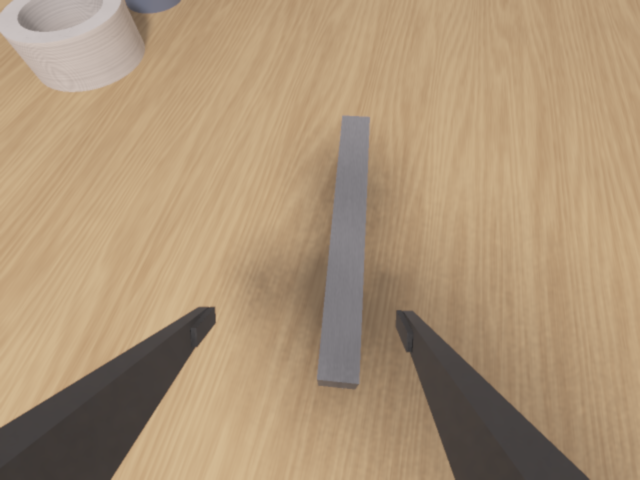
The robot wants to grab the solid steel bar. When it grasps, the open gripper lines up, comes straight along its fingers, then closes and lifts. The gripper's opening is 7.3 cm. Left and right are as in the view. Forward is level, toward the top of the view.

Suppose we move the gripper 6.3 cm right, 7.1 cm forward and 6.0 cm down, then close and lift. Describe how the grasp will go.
A finger hits the solid steel bar on the way in.
